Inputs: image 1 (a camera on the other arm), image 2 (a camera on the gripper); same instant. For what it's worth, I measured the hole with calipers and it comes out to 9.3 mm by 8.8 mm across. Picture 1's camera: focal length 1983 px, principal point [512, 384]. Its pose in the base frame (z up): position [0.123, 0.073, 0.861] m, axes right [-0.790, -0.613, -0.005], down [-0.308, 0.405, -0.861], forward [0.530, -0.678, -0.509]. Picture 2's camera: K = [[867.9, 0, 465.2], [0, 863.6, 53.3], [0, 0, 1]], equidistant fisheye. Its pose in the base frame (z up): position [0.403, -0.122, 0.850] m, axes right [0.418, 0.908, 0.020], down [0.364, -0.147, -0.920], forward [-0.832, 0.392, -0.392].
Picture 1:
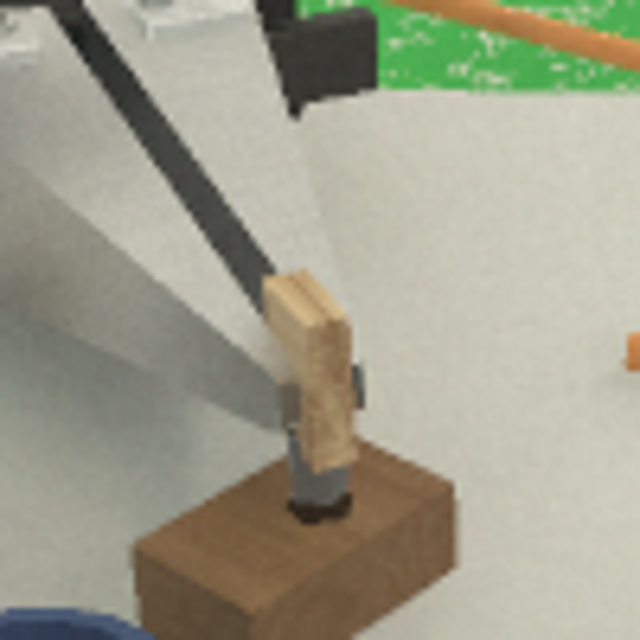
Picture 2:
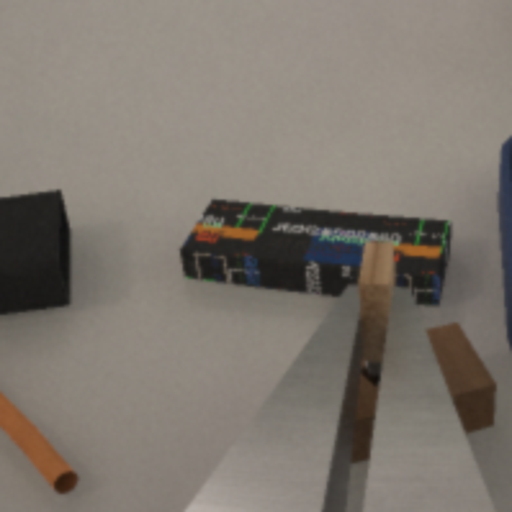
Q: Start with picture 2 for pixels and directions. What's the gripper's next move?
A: Roll the held item 22 degrees counterclockwise, as seen from its top. Then guide it straight in.
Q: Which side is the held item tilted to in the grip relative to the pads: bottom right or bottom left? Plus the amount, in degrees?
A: 0 degrees
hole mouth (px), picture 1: [320, 505]
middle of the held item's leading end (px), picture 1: [318, 489]
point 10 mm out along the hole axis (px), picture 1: [316, 439]
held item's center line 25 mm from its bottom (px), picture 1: [306, 318]
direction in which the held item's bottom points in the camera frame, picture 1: [0.01, 0.86, 0.51]
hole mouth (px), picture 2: [381, 371]
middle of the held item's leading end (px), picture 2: [381, 364]
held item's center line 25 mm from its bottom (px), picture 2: [377, 274]
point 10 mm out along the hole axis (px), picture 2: [379, 337]
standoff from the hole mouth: 2.3 mm
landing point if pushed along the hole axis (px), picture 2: [382, 372]
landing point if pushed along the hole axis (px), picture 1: [319, 504]
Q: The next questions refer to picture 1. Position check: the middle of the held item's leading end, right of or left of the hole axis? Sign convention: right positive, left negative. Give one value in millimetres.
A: -0.2
